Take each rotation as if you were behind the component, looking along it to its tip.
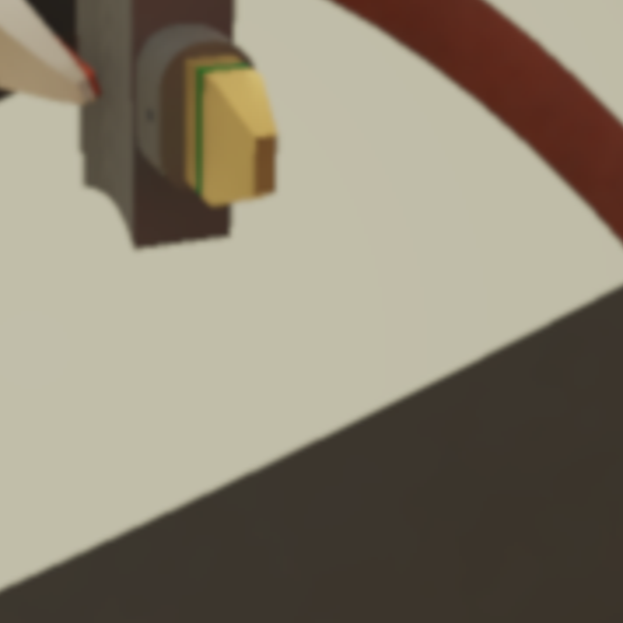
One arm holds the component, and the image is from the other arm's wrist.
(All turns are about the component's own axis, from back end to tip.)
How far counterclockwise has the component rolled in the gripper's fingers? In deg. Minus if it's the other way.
19.6
